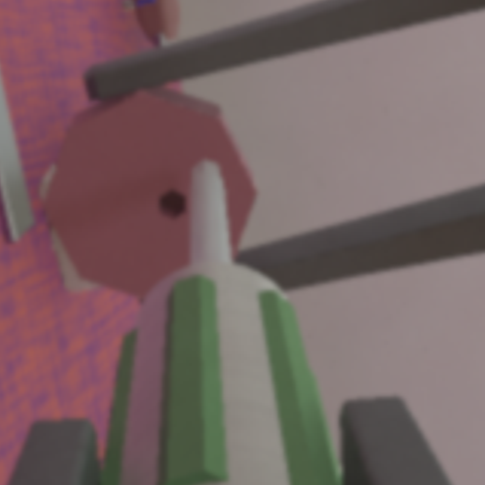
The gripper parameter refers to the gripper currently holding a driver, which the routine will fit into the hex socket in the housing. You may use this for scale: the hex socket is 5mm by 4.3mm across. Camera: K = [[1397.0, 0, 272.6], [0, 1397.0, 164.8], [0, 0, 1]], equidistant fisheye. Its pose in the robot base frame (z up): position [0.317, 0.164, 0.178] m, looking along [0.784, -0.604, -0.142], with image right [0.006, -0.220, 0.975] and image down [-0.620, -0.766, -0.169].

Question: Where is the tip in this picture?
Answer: [206, 173]
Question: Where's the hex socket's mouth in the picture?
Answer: [172, 204]
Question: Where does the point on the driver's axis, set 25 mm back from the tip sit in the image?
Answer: [208, 209]
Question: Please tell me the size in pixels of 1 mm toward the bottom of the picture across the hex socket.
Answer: 6.2
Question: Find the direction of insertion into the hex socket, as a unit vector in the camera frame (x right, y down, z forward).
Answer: [-0.06, -0.18, 0.98]
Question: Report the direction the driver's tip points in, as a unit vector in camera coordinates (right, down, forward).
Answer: [-0.06, -0.19, 0.98]
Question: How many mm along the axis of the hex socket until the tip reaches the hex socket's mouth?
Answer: Hard to tell when looking along the axis: probably 0 to 9 mm. A side view would settle it.
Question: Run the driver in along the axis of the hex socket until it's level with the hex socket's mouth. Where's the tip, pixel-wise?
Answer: [205, 167]
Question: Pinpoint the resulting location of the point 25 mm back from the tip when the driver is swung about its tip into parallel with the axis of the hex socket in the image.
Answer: [209, 208]
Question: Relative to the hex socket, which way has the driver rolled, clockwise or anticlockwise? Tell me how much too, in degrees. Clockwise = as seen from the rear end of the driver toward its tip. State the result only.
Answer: 5.9 deg anticlockwise
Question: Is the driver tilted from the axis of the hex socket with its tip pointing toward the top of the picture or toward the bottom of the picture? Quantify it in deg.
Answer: 0.2 deg up
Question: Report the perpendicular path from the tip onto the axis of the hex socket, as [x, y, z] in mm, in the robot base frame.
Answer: [-3.0, -3.7, -6.2]
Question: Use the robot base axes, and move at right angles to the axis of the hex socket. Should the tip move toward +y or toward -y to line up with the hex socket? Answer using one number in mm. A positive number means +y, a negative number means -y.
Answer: -3.7
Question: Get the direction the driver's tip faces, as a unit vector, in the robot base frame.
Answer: [0.88, -0.44, -0.16]
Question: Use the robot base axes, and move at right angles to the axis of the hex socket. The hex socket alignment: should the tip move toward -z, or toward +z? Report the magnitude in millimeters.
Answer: 6.2 mm -z
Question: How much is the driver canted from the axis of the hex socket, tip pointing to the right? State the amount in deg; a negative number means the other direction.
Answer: 0.4
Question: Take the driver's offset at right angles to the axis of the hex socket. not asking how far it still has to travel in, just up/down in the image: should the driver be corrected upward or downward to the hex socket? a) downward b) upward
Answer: a
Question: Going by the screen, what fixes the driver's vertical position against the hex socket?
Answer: Bring it lower
